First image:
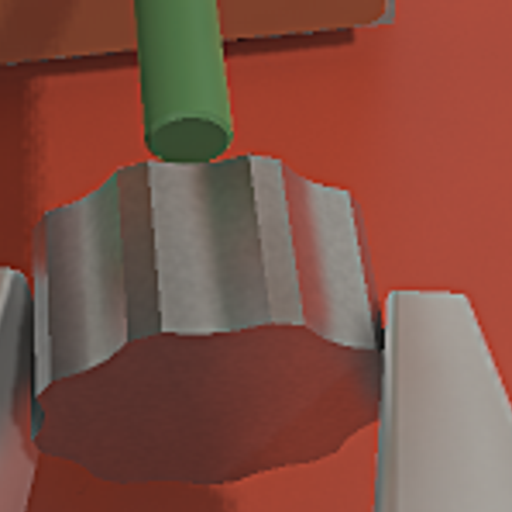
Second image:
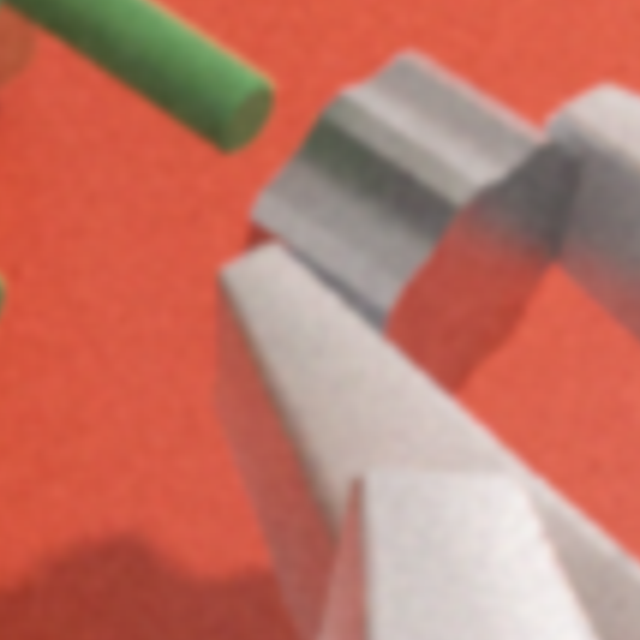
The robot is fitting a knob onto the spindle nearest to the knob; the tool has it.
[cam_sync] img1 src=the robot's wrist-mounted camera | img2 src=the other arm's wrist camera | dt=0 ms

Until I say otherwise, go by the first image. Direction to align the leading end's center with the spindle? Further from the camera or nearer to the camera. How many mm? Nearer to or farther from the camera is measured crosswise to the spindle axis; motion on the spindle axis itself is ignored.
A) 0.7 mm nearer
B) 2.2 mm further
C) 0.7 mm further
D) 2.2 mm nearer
D
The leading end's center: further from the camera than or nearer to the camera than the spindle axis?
further
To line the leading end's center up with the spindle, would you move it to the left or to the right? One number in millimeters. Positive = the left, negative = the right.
0.1
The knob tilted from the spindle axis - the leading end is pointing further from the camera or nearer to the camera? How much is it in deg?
0 deg
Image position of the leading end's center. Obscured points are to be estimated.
(202, 255)
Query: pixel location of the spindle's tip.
(189, 142)
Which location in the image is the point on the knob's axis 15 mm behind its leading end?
(218, 411)
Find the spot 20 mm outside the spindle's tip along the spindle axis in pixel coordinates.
(210, 336)
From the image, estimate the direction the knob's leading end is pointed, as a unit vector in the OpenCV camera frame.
[-0.17, -0.85, 0.49]
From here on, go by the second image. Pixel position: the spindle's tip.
(249, 120)
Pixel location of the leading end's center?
(338, 199)
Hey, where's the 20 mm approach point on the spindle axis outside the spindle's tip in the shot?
(424, 237)
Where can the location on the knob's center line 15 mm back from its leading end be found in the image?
(472, 290)
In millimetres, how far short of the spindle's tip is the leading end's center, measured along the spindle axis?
10.7 mm
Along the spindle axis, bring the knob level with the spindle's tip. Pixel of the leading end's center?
(247, 138)
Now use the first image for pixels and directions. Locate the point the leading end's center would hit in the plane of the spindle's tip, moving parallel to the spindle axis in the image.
(191, 157)
